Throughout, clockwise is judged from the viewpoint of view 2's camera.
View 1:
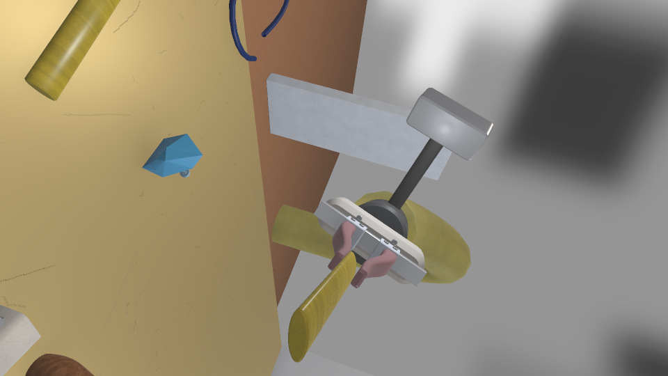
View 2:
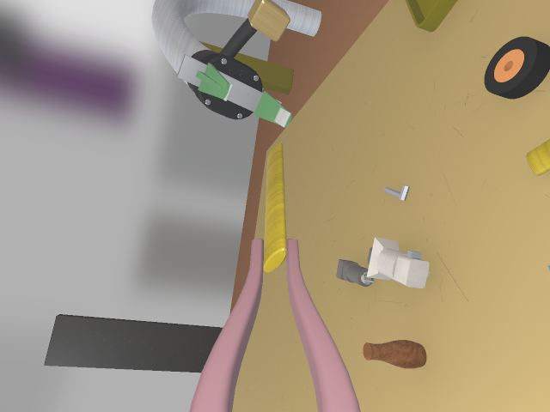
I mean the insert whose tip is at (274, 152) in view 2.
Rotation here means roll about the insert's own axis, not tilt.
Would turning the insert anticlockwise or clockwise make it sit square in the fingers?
anticlockwise
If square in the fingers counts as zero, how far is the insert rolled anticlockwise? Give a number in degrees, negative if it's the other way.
-30
